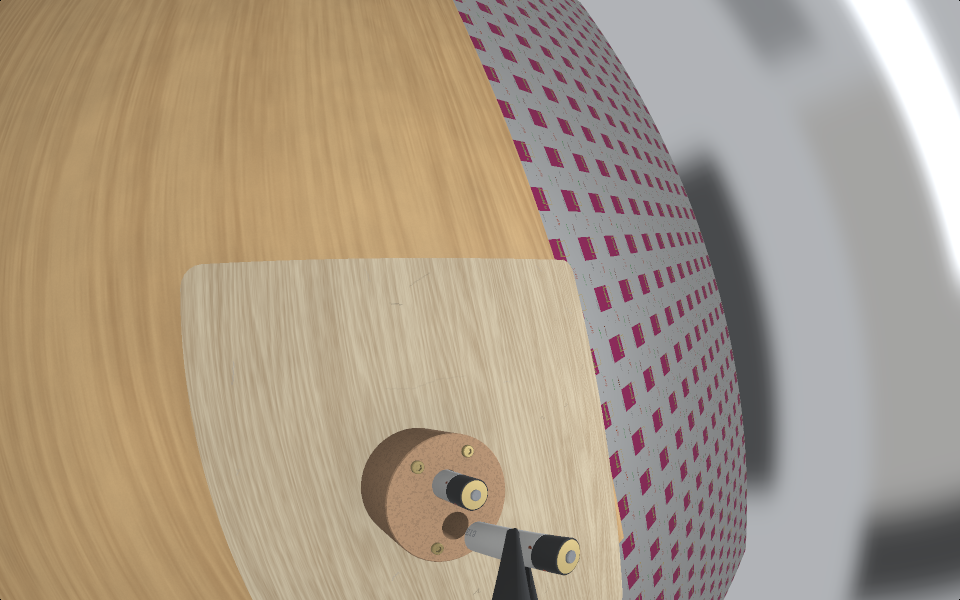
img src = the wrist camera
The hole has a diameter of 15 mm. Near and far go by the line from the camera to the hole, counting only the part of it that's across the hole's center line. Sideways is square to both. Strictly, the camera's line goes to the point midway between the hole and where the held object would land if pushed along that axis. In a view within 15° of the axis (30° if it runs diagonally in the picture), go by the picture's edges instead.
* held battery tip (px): (476, 536)
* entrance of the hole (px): (455, 525)
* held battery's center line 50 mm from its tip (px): (569, 556)
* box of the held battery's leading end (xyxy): [463, 521, 489, 550]
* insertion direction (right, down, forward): [-0.59, 0.23, 0.78]
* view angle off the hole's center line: 37 degrees
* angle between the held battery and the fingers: 47 degrees
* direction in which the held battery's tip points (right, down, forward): [-0.64, 0.32, 0.70]

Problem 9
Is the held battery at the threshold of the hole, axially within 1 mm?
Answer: no
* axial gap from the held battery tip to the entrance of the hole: 0.017 m
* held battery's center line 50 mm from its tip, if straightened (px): (562, 572)
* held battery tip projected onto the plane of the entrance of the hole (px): (455, 525)
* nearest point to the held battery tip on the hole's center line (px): (476, 536)

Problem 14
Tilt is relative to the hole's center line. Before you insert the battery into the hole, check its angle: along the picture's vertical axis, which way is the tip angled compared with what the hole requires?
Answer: Down

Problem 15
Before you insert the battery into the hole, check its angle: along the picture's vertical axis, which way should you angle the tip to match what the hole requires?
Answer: Up
